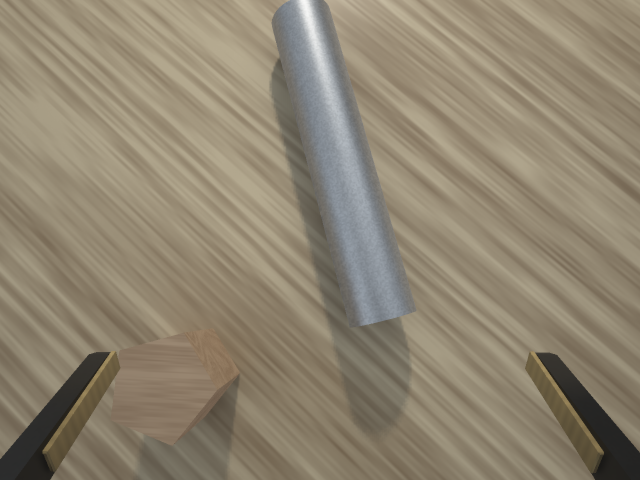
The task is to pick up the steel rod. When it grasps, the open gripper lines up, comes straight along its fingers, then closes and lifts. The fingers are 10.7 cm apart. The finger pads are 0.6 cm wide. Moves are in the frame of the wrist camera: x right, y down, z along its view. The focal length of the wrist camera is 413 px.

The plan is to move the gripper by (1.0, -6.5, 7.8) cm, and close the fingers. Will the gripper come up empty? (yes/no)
yes
